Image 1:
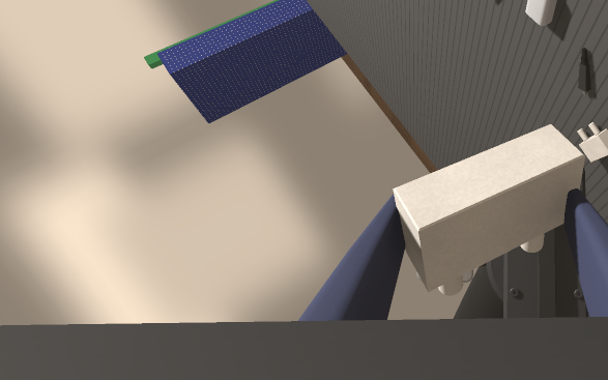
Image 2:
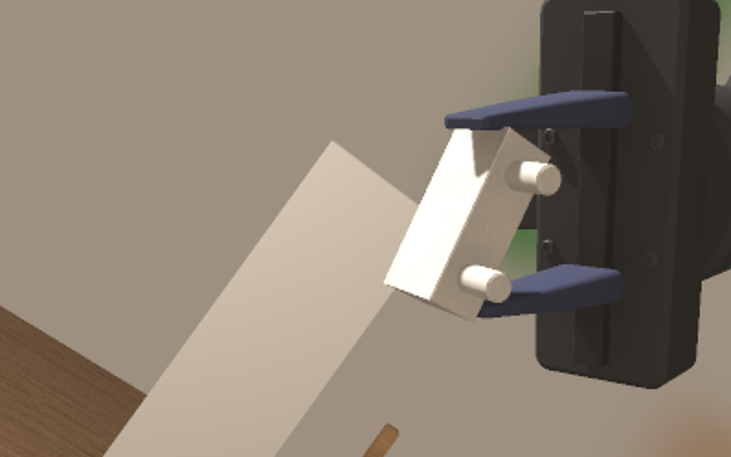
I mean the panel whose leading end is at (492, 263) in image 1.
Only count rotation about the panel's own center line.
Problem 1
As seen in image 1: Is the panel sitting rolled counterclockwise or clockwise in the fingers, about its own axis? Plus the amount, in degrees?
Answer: counterclockwise, 30°

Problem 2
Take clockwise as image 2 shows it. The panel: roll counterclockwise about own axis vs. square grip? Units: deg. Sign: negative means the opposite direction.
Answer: -30

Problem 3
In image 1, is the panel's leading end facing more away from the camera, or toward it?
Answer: away
